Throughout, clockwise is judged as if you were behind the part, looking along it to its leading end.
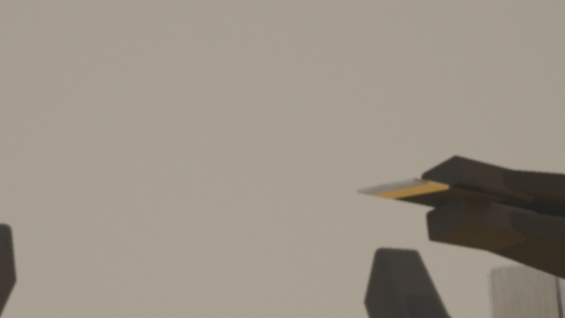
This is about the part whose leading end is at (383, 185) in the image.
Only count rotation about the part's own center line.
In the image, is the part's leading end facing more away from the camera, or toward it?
toward

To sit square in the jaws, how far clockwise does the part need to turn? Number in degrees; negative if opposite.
14
